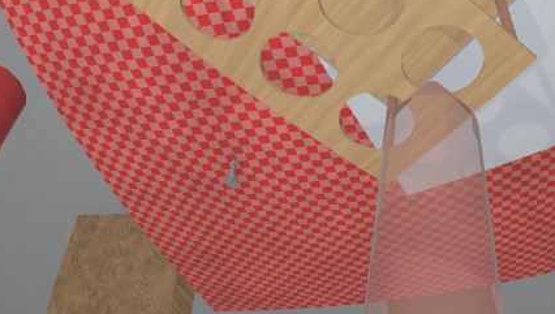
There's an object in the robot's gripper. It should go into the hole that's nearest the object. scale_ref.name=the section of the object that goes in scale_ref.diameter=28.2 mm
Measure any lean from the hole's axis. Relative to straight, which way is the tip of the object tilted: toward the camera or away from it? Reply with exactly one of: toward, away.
away
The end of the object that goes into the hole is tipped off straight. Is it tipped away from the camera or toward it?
away
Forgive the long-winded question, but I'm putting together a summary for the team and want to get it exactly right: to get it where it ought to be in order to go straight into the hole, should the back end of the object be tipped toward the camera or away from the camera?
Away
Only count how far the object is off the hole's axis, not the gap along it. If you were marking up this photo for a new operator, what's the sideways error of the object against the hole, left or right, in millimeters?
Left, 4 mm
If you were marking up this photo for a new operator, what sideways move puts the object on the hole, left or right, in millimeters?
Right, 4 mm
